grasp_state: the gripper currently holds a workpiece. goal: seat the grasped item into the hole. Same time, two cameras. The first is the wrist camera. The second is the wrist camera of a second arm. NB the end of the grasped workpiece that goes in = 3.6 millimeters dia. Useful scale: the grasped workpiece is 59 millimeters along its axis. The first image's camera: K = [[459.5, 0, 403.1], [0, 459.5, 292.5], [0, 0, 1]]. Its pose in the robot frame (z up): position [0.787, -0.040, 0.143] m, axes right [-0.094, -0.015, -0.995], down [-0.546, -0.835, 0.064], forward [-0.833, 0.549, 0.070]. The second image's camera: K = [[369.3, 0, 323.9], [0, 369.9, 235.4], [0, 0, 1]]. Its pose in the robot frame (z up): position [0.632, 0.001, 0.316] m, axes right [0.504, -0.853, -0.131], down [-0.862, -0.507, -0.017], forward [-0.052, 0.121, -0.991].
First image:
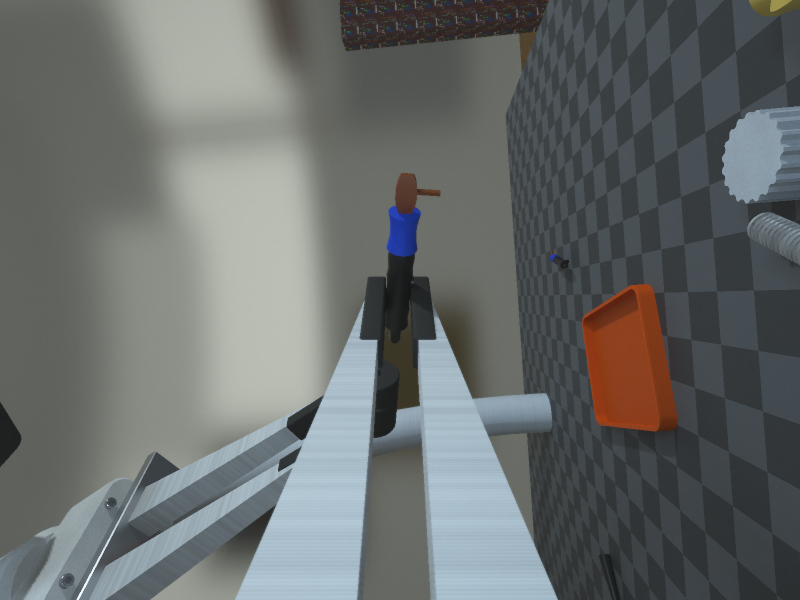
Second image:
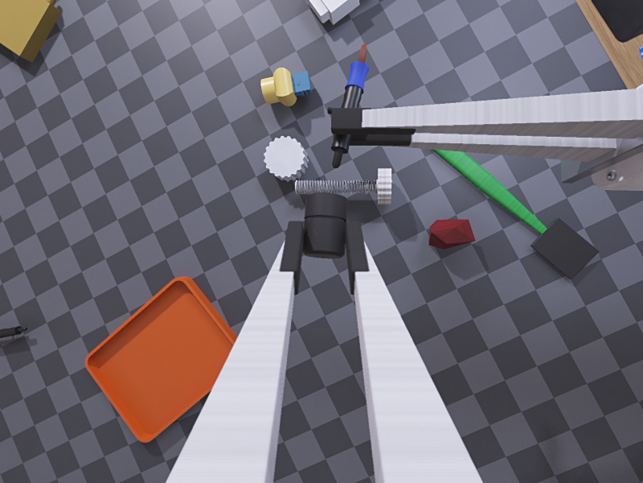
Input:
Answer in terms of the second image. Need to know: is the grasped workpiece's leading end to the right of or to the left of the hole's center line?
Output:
right
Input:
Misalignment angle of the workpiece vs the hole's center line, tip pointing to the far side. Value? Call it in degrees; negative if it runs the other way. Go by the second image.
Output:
1
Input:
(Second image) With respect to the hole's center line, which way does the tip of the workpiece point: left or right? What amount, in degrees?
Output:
left, 10°
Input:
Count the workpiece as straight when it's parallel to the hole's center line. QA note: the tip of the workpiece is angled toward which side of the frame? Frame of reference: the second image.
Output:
Left
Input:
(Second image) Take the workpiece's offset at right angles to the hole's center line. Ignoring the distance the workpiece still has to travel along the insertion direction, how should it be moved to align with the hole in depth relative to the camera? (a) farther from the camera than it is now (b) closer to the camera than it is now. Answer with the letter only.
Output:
b
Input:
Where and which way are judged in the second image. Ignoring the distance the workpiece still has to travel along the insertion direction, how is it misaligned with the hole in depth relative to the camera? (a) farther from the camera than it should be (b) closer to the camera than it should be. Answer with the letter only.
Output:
a
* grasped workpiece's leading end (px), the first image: [394, 341]
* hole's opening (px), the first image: [375, 372]
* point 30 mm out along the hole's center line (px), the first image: [378, 299]
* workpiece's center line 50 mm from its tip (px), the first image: [405, 206]
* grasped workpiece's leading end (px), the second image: [335, 167]
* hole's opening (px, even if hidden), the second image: [326, 198]
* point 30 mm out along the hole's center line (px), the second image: [331, 129]
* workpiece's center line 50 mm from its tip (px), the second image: [360, 64]
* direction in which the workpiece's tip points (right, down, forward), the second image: [-0.23, 0.96, -0.15]
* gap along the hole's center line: 15.5 mm
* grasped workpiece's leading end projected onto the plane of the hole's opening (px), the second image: [333, 202]
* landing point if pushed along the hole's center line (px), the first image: [392, 377]
